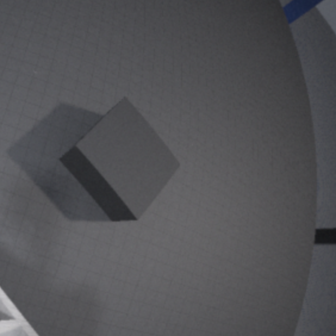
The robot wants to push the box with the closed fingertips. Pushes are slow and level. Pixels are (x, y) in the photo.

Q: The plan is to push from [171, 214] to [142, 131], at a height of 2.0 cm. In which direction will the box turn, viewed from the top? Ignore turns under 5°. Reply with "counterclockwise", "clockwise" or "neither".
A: counterclockwise
